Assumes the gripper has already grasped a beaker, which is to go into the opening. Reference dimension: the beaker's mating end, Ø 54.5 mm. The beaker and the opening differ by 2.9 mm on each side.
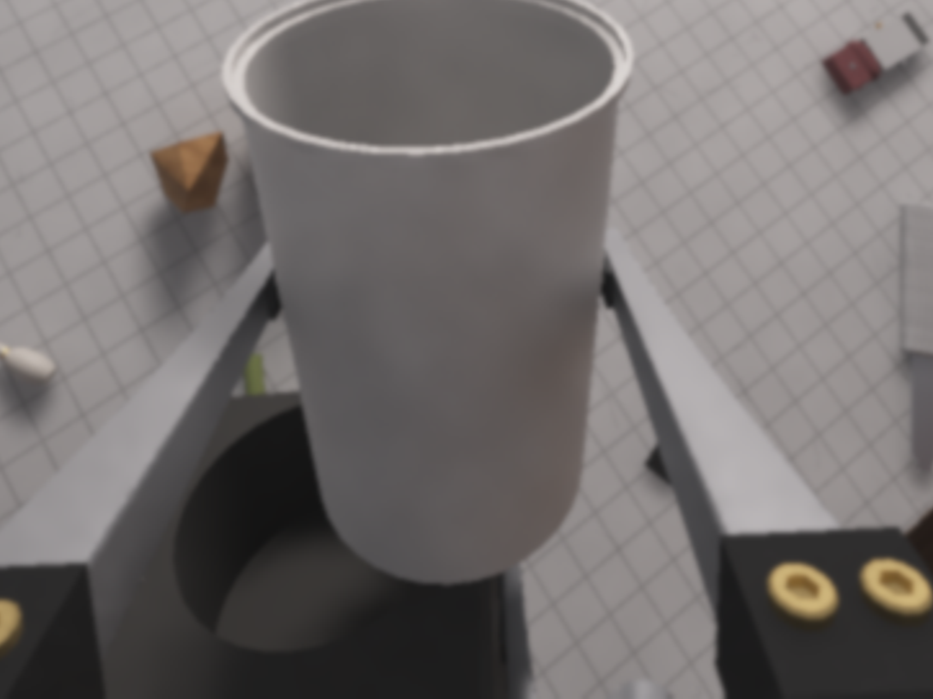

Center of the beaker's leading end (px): [452, 452]
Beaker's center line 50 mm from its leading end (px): [443, 264]
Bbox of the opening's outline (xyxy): [173, 396, 456, 651]
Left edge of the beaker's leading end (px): [321, 486]
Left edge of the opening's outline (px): [173, 547]
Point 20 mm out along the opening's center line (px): [303, 438]
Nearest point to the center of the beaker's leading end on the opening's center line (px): [308, 458]
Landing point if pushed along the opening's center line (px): [458, 497]

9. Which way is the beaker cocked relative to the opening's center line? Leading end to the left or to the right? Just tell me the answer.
Left

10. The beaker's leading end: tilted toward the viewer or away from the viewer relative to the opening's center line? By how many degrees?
Away, 3°

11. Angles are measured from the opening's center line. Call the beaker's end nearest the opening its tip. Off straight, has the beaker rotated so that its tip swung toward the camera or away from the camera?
Away from the camera
